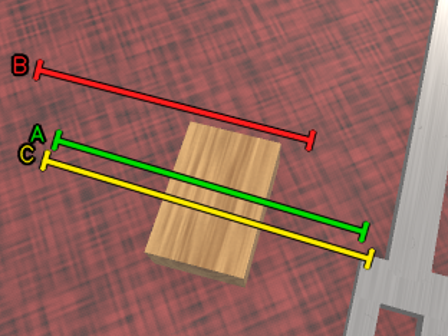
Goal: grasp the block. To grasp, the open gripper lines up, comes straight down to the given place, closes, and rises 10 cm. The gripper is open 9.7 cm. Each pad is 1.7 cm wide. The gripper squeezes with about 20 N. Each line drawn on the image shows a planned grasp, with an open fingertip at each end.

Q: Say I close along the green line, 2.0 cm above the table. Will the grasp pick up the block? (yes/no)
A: no
